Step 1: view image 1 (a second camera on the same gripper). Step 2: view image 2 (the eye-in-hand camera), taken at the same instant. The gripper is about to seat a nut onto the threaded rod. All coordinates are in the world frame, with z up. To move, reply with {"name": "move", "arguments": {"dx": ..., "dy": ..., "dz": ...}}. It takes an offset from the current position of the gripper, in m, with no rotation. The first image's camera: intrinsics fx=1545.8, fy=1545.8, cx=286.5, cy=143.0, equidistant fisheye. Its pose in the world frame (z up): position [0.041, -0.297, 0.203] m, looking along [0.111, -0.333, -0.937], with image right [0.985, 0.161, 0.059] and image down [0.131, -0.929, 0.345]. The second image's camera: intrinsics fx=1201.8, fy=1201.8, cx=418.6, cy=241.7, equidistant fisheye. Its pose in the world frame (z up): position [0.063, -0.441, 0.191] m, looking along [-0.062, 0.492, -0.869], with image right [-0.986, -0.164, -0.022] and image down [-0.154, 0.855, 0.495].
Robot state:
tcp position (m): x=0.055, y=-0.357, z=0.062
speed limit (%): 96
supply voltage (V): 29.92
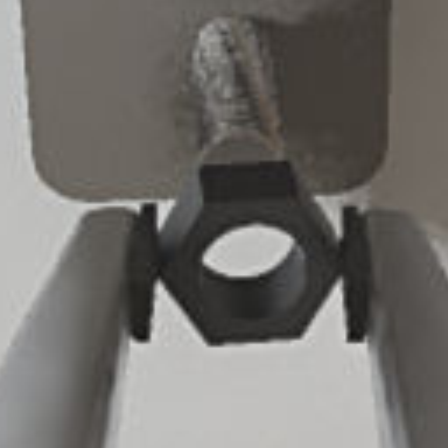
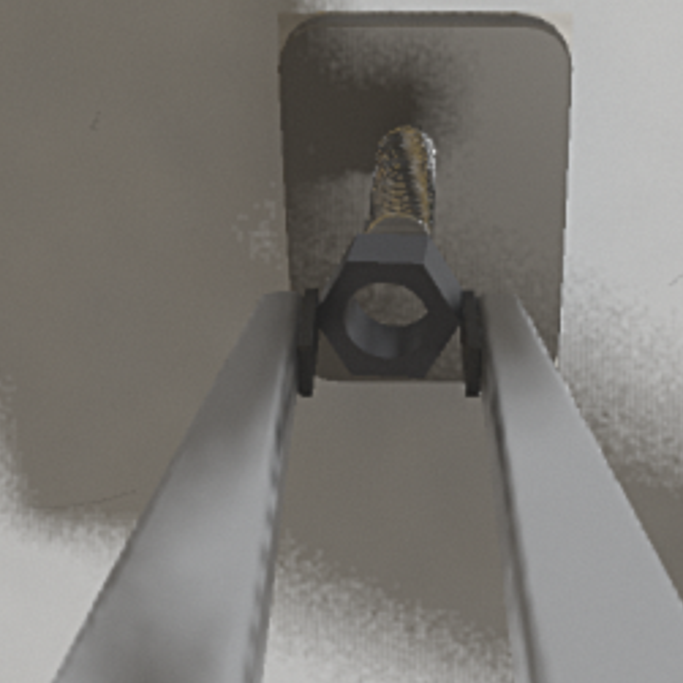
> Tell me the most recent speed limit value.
96%

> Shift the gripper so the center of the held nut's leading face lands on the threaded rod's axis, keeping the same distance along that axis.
{"name": "move", "arguments": {"dx": 0.000, "dy": 0.000, "dz": 0.000}}
